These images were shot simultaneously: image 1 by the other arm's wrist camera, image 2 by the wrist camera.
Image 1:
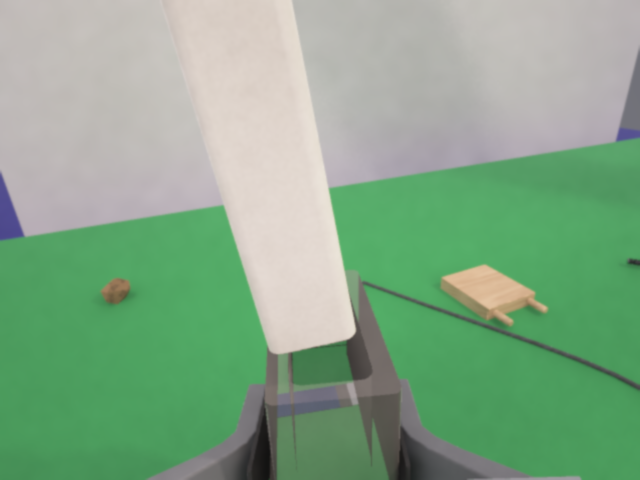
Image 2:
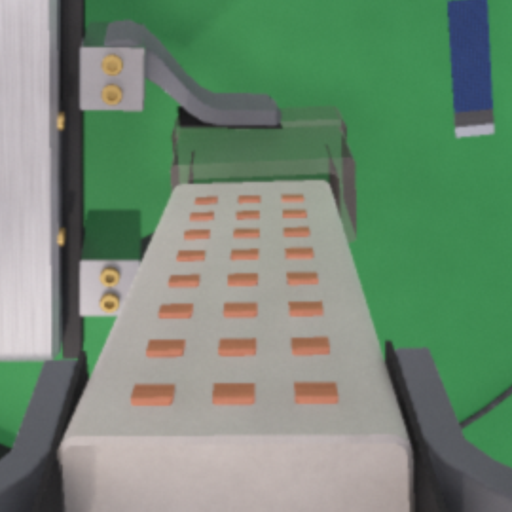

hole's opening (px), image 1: (322, 321)
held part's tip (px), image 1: (306, 288)
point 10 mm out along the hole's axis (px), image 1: (320, 281)
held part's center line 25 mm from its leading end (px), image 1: (278, 172)
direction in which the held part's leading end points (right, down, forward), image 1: [0.19, 0.89, 0.42]
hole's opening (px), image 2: (264, 204)
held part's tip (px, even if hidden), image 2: (252, 211)
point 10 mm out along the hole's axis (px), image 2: (265, 221)
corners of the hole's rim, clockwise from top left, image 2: (186, 179), (339, 173), (340, 228), (190, 234)
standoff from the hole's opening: 10.3 mm
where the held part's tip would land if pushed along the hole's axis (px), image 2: (251, 193)
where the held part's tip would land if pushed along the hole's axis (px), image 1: (309, 330)
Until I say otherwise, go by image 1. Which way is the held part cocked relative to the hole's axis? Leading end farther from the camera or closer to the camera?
farther
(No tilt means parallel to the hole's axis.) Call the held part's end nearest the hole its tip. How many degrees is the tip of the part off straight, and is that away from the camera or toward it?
3°, away from the camera
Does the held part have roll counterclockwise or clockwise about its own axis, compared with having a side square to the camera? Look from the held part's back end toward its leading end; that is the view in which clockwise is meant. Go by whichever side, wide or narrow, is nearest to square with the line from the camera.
clockwise
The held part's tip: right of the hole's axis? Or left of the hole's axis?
left
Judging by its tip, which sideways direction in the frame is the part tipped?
Right
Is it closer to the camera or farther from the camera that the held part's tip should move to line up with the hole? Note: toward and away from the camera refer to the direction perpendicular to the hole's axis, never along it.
farther
